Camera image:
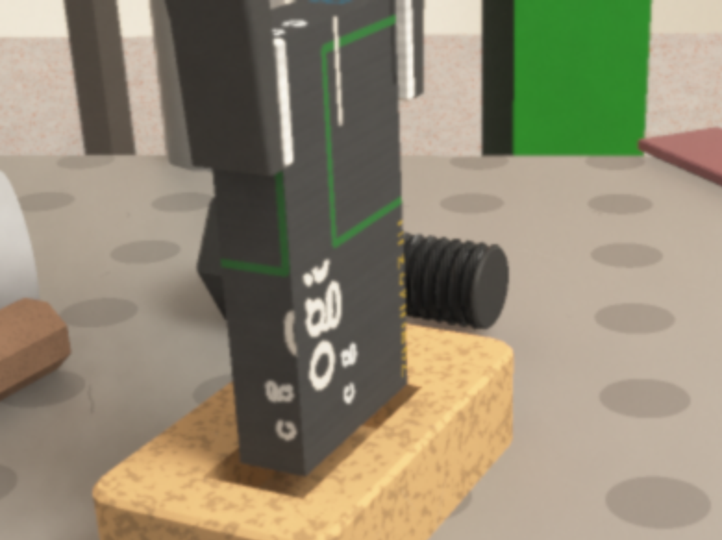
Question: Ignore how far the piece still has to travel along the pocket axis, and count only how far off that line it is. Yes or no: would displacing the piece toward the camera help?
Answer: No
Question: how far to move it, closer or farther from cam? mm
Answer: farther, 1 mm
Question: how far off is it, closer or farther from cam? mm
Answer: closer, 1 mm
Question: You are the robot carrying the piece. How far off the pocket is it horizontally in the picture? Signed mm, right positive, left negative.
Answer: +2 mm
